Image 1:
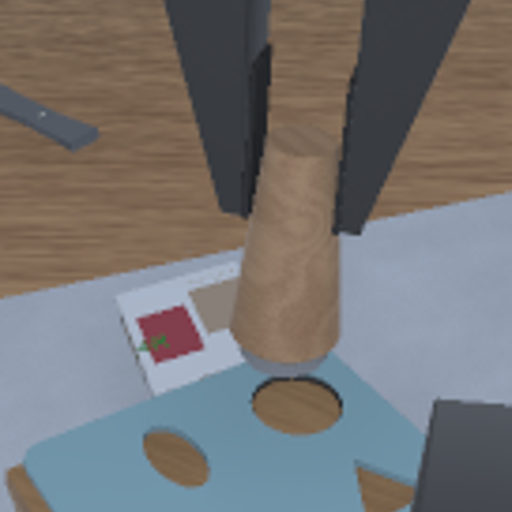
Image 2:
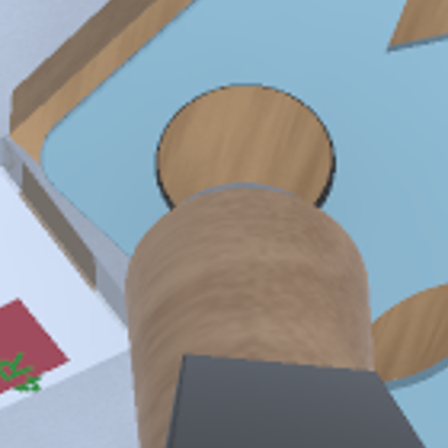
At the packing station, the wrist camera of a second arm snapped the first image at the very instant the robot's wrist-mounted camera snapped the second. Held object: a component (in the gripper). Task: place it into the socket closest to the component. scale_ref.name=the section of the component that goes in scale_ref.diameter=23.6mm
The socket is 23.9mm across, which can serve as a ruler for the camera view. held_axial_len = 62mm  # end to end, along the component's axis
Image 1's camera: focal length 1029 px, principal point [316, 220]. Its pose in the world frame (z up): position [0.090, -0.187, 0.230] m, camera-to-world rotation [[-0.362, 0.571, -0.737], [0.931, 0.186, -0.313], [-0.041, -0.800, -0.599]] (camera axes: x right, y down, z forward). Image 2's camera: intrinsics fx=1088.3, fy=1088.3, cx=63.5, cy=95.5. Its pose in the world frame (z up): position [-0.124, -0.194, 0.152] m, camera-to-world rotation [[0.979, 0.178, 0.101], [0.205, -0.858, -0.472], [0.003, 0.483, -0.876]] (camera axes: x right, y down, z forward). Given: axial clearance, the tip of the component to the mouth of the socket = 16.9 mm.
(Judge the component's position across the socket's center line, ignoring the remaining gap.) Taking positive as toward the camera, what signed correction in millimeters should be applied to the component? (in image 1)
+1.1 mm

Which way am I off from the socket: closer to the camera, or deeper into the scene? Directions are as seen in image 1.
Deeper into the scene.

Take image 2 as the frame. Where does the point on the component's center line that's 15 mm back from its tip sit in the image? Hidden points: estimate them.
[247, 331]

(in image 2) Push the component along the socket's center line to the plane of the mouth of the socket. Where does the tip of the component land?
[237, 199]

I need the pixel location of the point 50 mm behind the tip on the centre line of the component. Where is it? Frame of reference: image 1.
[298, 183]

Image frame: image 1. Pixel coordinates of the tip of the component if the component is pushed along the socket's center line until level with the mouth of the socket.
[279, 398]

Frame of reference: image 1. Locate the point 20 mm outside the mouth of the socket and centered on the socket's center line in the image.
[303, 344]

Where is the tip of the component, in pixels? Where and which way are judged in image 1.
[283, 349]

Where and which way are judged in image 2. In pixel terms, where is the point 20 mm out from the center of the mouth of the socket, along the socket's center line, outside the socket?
[251, 239]

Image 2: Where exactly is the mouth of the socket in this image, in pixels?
[244, 167]

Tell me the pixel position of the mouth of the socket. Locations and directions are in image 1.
[297, 403]

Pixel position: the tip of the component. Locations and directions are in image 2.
[242, 262]
